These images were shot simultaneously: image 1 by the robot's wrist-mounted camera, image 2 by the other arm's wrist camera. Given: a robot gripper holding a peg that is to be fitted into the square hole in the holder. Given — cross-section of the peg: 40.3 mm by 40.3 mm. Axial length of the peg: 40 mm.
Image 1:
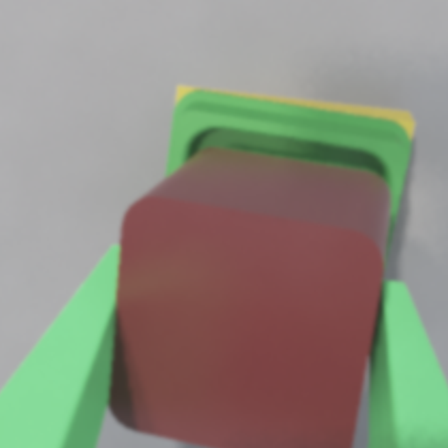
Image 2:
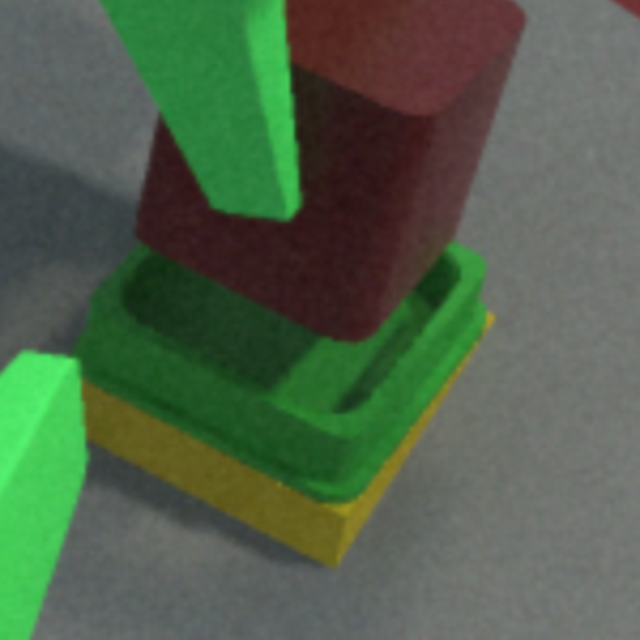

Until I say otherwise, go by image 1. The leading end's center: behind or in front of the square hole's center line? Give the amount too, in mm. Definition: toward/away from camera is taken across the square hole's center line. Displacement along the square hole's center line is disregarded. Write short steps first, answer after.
Image 1: leading end at (277, 257), square hole at (275, 236)
Image 2: leading end at (299, 229), square hole at (292, 282)
Let g be the gap along the axis, d the offset away from image 1's camera, and s the offset to the right in image 1
s ≈ 0.8 mm
In image 1 it looks 4.2 mm out along the axis: 0.33 g + 0.94 d - 0.01 s = 4.2
In image 2 it looks 8.2 mm out along the axis: 0.72 g + 0.22 d - 0.66 s = 8.2
Solving: g = 12.0 mm, d = 0.2 mm
=> Behind, 0.2 mm
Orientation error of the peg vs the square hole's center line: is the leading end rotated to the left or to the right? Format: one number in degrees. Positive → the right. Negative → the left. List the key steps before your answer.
Leading end at (277, 257)
30 mm back along its center line: (249, 312)
If it were straight, that would be at (273, 321)
The difference has a component of 24.0 px to the left
At about 6.03 px/mm, that's 24.0 / 6.03 = 4.0 mm
Its tail end leans asin(4.0 / 30) = 8° that way, so its leading end points to the right
=> 8
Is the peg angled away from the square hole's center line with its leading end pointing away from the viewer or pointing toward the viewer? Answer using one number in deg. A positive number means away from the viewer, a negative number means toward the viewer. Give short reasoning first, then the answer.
Leading end at (277, 257)
30 mm back along its center line: (249, 312)
If it were straight, that would be at (273, 321)
The difference has a component of 7.0 px toward the viewer
At about 5.51 px/mm, that's 7.0 / 5.51 = 1.3 mm
Its tail end leans asin(1.3 / 30) = 2° that way, so its leading end points away from the viewer
=> 2
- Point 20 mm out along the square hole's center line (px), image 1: (272, 271)
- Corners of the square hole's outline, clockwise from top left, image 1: (190, 124), (393, 156), (354, 340), (165, 309)
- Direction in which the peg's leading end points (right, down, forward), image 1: [0.21, -0.25, 0.95]
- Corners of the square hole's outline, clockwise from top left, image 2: (247, 156), (470, 263), (344, 423), (107, 302)
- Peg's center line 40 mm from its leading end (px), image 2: (359, 10)
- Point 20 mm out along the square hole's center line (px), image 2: (308, 188)
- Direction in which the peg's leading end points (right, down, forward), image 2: [-0.28, 0.76, 0.59]
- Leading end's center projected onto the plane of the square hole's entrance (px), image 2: (289, 285)
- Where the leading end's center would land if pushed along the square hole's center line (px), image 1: (279, 237)
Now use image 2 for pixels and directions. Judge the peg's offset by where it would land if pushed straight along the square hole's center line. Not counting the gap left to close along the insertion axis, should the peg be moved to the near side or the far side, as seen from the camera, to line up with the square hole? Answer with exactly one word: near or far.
far
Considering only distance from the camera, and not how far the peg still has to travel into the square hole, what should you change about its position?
Move it farther from the camera
